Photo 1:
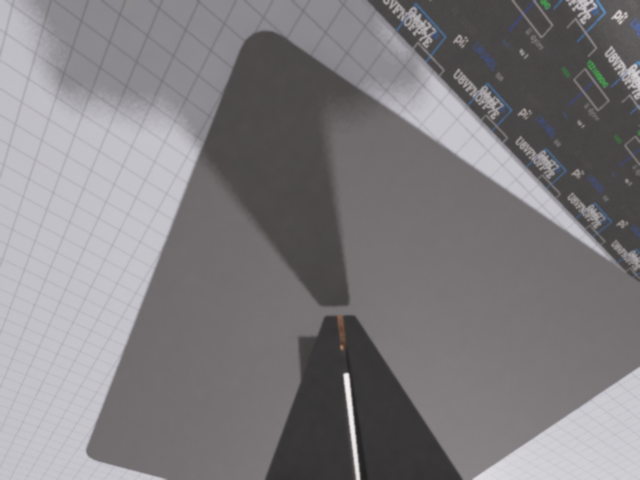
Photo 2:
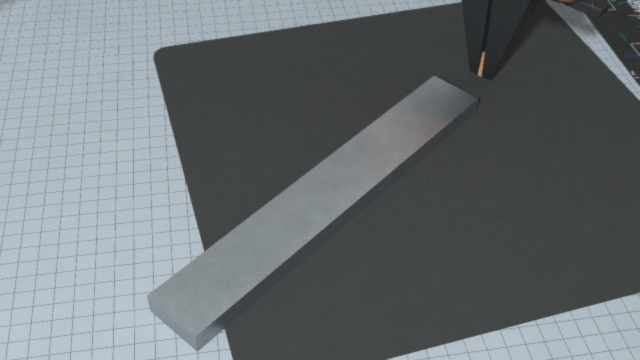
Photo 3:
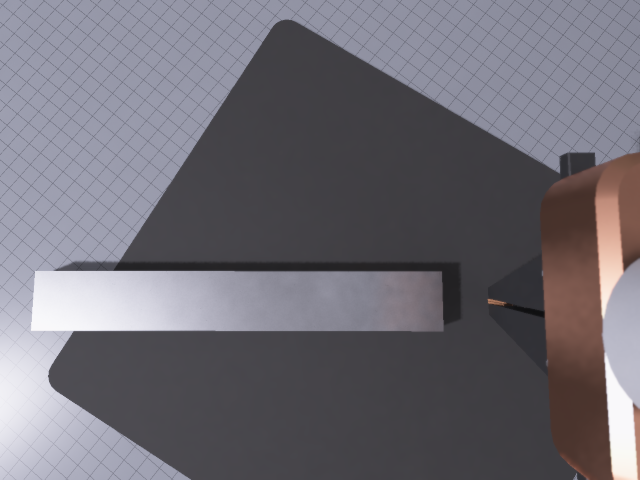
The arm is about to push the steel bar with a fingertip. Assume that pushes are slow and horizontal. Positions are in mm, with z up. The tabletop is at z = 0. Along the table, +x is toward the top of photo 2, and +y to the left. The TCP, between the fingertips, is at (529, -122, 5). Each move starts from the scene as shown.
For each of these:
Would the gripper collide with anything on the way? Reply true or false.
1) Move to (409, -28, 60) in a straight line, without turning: false
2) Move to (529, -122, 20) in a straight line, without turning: false
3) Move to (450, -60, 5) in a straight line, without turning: true
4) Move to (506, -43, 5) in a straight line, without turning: true
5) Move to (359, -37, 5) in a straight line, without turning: true
